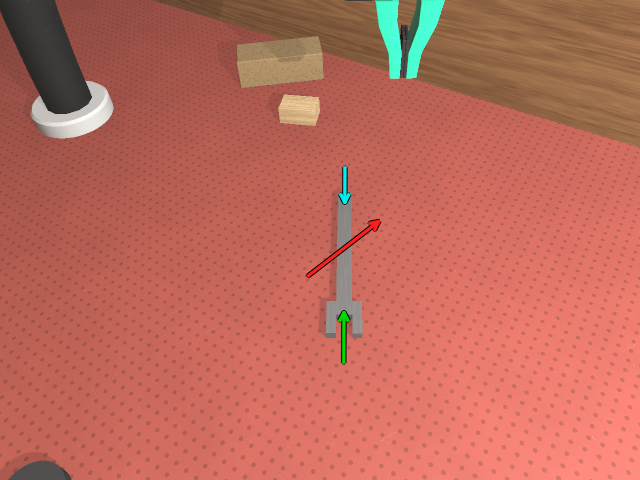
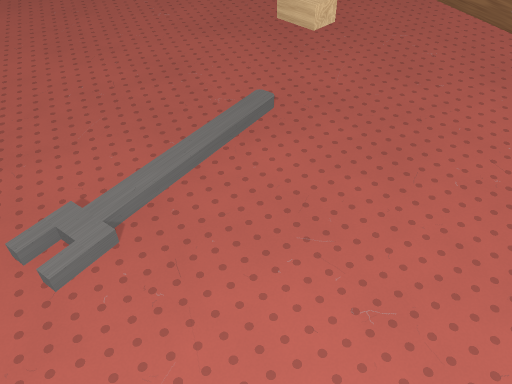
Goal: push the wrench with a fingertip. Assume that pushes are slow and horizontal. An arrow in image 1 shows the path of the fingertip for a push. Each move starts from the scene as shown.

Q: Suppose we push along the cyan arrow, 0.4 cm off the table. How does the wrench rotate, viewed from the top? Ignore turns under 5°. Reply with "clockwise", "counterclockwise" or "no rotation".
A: no rotation

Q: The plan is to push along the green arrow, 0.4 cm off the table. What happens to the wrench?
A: It slides along with almost no turn.
